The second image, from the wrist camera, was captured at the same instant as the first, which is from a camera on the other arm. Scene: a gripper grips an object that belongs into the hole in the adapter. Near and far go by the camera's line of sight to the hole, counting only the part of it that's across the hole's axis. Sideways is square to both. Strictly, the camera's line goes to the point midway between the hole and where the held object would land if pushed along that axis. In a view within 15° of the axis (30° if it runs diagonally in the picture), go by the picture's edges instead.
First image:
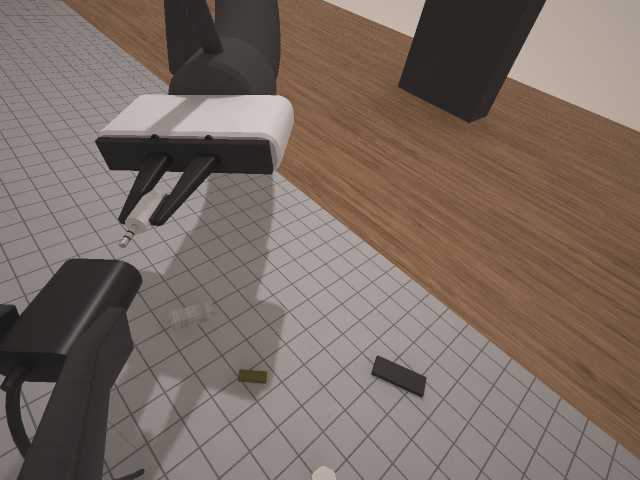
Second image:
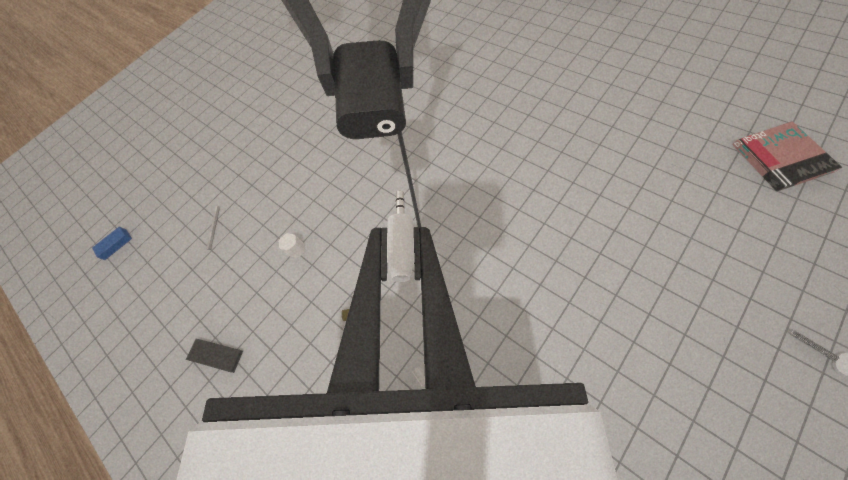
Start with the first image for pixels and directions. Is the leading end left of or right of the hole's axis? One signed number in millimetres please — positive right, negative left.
3.1
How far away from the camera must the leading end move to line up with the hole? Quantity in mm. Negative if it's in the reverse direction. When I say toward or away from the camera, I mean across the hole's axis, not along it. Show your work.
The first image: leading end at [121, 246], hole at [89, 277]
The second image: leading end at [399, 191], hole at [386, 126]
Let g be the gap along the axis, d the offset away from the first image's camera, and s the offset to the right in the first image
s ≈ 3.1 mm
In the first image it looks 18.2 mm out along the axis: 0.81 g - 0.59 d + 0.01 s = 18.2
In the second image it looks 26.2 mm out along the axis: 0.76 g + 0.49 d + 0.44 s = 26.2
Solving: g = 27.9 mm, d = 7.5 mm
=> -7.5
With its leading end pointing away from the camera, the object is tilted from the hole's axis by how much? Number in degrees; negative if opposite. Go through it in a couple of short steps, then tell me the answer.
Leading end at [121, 246]
30 mm back along its center line: [149, 205]
If it were straight, that would be at [146, 209]
The difference has a component of 5.9 px towards the camera
At about 1.45 px/mm, that's 5.9 / 1.45 = 4.1 mm
Its rear end leans asin(4.1 / 30) = 8° that way, so its leading end points away from the camera
=> 8
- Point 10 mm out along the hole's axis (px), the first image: [102, 260]
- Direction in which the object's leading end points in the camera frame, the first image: [-0.10, 0.70, -0.71]
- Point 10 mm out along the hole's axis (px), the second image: [388, 145]
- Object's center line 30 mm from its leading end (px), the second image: [400, 256]
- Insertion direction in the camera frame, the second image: [-0.13, -0.92, 0.37]
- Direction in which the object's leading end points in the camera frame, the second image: [-0.04, -0.88, 0.47]
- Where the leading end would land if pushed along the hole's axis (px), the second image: [393, 137]
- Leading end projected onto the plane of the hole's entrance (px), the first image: [90, 290]
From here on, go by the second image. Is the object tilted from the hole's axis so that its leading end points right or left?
Right
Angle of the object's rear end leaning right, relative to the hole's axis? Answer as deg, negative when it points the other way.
-5
